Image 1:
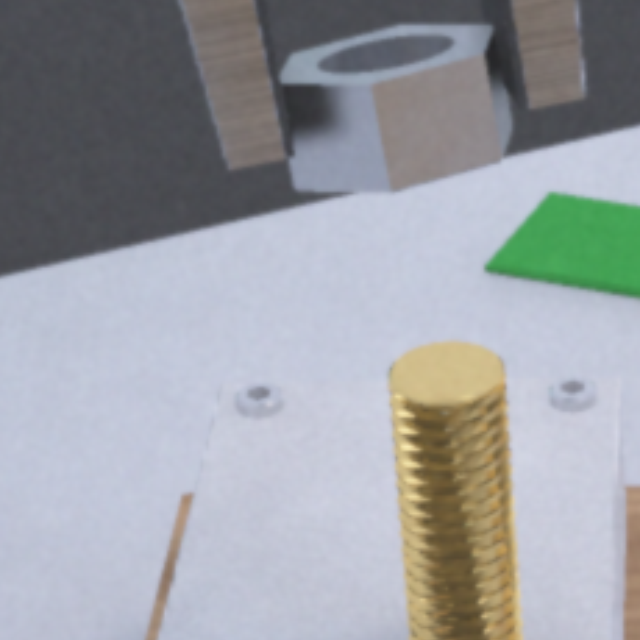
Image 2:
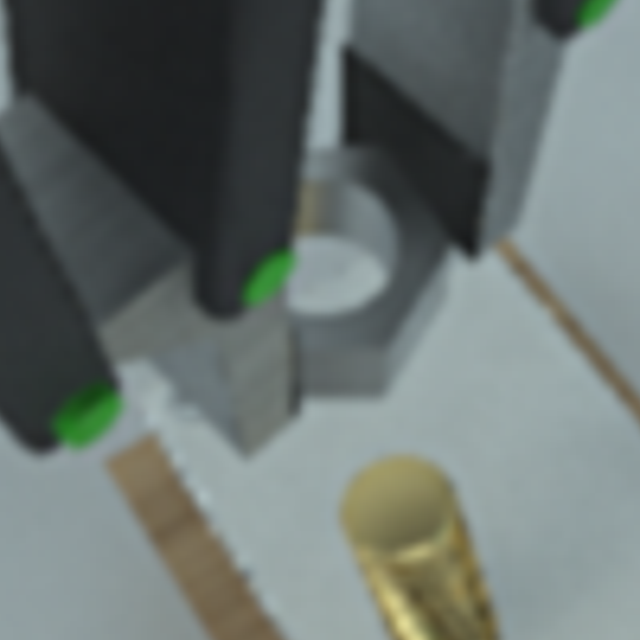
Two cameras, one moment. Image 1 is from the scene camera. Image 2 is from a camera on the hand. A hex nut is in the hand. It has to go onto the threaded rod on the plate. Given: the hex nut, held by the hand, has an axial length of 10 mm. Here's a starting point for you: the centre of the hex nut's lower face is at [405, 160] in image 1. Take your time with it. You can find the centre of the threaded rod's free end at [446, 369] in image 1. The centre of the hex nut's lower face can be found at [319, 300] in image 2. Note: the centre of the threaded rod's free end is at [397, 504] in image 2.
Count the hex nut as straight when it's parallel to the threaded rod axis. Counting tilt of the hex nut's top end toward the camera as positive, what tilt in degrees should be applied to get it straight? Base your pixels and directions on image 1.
12°

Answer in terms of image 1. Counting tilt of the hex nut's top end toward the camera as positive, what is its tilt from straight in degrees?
-12°

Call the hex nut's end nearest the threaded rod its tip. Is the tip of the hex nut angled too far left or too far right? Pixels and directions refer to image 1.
Too far right

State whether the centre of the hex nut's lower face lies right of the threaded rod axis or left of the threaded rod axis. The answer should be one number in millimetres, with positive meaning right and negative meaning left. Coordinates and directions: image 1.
-2.3

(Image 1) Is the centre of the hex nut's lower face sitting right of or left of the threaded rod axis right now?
Left

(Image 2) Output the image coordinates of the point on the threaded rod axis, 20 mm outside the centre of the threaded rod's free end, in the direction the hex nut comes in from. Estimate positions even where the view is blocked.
[358, 403]

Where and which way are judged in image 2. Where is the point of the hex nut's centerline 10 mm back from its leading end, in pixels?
[320, 245]

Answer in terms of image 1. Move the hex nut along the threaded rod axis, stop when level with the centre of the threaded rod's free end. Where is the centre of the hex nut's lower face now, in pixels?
[425, 407]

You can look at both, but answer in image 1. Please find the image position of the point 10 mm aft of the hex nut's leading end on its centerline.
[386, 55]

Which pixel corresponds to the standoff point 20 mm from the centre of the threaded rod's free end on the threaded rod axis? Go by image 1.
[433, 189]

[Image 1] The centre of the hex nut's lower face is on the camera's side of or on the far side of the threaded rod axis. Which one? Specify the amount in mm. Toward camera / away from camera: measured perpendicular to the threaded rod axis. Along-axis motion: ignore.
6.8 mm to the camera's side

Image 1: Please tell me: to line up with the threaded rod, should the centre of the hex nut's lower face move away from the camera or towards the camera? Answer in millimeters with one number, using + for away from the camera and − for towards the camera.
6.8

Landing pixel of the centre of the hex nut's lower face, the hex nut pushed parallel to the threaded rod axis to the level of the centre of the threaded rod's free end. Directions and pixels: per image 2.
[374, 445]

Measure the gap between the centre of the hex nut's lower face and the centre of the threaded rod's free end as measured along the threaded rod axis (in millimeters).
26.8

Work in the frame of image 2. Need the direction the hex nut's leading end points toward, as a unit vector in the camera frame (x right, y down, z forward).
[-0.03, 0.49, 0.87]

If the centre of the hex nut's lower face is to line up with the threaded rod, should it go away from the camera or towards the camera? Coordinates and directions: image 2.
Towards
